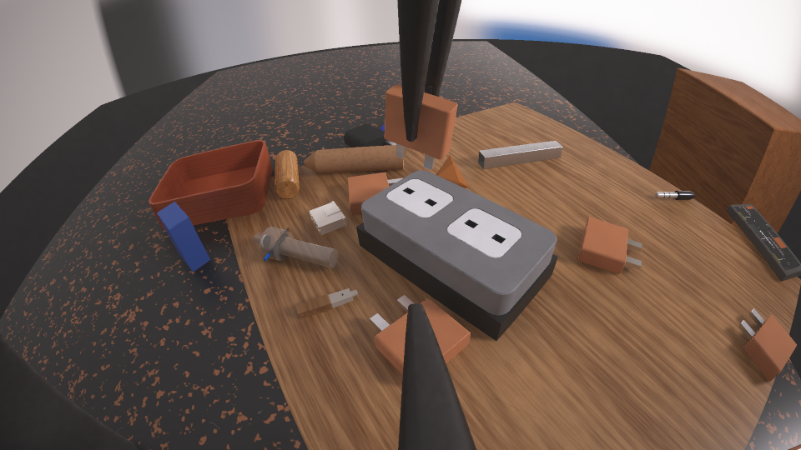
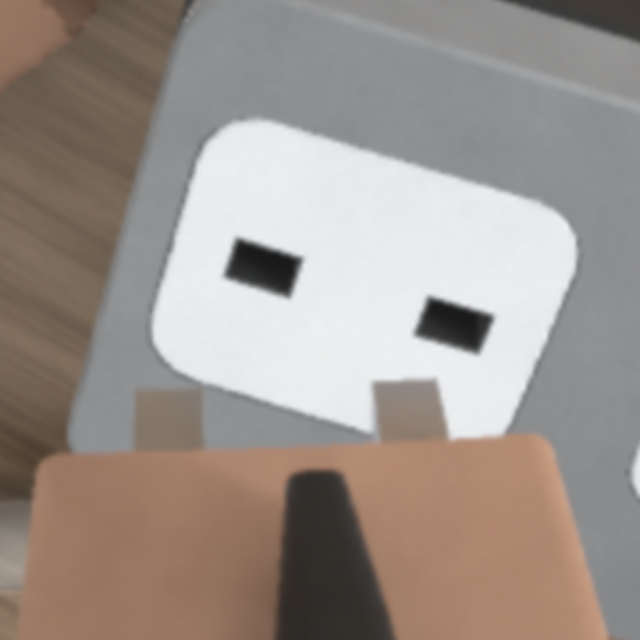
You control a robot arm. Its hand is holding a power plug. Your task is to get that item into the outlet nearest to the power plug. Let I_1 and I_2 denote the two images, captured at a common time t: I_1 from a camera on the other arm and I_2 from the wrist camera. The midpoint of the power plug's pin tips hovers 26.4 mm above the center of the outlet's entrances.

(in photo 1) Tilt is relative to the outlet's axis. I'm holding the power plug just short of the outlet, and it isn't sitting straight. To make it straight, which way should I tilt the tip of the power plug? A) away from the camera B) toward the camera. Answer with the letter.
B
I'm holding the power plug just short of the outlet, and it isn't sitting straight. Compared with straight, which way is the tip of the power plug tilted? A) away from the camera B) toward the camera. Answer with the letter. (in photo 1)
A
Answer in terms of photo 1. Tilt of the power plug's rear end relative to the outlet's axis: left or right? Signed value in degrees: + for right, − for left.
7
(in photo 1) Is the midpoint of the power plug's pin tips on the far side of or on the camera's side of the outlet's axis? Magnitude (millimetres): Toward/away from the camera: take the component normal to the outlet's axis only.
5.1 mm to the far side
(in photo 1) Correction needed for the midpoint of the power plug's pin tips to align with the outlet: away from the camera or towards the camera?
Towards
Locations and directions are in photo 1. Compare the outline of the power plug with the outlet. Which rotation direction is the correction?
Clockwise
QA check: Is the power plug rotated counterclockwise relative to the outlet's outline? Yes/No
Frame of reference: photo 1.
Yes
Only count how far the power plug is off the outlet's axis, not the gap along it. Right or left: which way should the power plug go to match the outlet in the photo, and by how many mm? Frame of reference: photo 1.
Right, 2.4 mm
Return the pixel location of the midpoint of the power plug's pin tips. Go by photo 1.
[414, 161]
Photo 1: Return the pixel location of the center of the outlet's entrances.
[419, 196]
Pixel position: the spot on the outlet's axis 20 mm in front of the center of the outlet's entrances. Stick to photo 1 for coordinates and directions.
[418, 173]
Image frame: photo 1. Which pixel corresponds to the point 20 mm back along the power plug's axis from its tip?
[417, 138]
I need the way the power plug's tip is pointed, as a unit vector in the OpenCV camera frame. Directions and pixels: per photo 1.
[-0.05, 0.65, 0.76]
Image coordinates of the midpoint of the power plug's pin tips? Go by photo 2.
[286, 398]
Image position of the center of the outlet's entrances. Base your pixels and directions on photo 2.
[358, 297]
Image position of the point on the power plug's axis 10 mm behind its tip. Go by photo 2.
[292, 466]
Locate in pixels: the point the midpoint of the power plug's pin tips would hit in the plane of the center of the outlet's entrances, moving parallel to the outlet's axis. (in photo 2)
[317, 268]
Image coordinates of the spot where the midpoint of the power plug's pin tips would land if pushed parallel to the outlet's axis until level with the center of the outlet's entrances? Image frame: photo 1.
[416, 192]
